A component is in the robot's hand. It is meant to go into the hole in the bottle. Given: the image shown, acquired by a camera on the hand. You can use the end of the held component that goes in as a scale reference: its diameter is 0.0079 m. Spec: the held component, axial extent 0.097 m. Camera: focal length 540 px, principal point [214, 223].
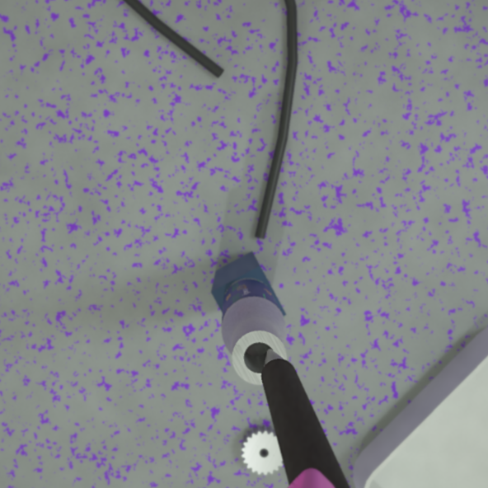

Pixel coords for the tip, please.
[270, 351]
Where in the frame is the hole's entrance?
[259, 357]
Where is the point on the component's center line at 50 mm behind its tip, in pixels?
[298, 432]
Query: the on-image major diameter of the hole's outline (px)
31 px
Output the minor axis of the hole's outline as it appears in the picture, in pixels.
31 px
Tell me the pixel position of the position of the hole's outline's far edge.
[262, 372]
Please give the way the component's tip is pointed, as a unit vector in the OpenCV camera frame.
[0.00, -0.06, 1.00]
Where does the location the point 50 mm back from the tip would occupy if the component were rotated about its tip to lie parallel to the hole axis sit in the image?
[290, 423]
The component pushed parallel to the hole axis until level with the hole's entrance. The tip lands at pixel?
[267, 342]
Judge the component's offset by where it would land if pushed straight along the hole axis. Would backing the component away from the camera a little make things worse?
No
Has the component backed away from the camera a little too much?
No
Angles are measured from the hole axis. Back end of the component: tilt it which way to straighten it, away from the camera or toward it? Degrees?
Toward the camera, 2.3°
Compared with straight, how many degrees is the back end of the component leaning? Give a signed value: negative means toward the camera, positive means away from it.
+2.3°
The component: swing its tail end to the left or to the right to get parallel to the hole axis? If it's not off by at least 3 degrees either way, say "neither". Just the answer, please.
neither
